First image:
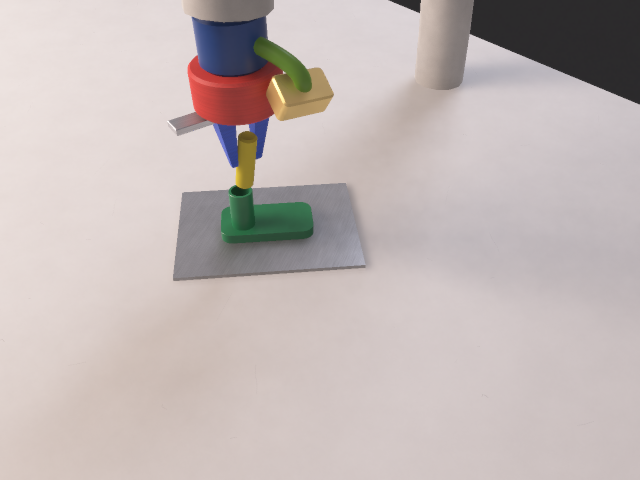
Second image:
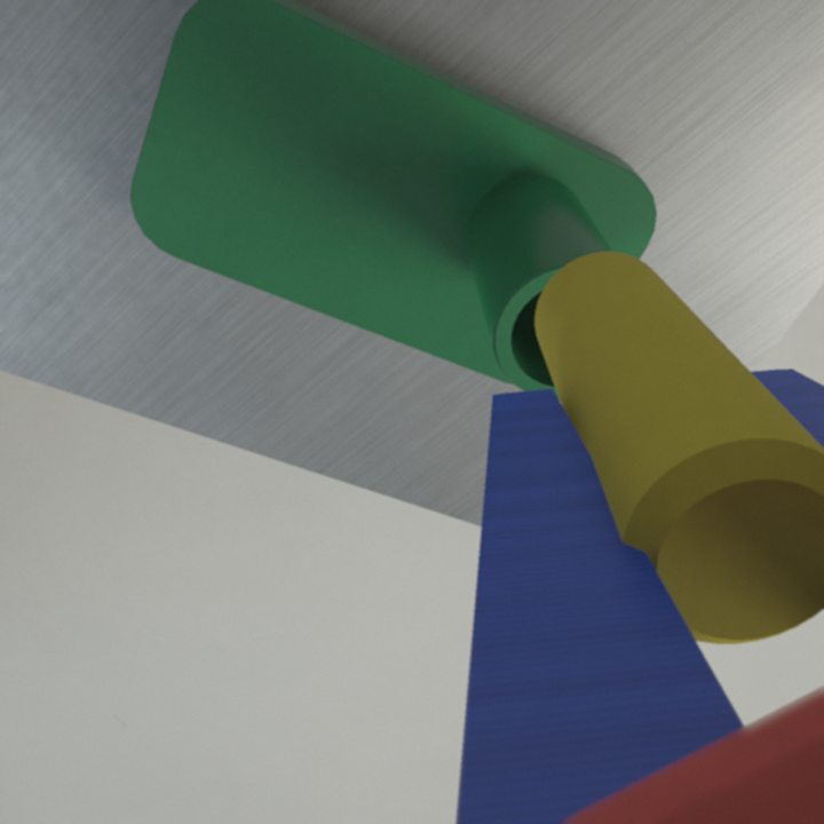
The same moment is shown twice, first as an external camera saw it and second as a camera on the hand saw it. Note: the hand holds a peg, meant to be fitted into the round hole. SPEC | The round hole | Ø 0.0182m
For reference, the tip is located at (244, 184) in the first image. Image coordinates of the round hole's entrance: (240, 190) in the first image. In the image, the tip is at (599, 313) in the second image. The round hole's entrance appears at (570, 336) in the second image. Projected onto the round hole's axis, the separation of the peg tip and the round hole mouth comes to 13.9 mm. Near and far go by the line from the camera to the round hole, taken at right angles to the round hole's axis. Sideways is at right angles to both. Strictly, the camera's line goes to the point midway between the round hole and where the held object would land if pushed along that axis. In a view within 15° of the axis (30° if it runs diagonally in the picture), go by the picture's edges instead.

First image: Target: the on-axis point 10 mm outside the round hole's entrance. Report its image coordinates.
(239, 182)

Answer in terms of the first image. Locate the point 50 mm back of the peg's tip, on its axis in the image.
(247, 141)

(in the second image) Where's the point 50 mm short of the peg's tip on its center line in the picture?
(721, 511)

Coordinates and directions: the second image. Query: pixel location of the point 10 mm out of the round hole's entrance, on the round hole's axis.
(585, 369)

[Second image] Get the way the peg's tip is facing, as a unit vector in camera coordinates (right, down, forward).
[0.01, -0.40, 0.92]

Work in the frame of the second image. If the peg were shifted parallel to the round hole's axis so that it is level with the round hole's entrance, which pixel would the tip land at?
(576, 269)

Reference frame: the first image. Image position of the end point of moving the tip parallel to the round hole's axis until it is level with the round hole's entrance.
(245, 196)

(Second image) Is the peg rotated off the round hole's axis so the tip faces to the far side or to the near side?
far side

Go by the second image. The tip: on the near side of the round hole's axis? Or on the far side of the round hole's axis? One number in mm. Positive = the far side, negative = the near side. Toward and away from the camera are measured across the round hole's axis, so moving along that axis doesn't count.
-9.7

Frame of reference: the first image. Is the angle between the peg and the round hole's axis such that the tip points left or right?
left
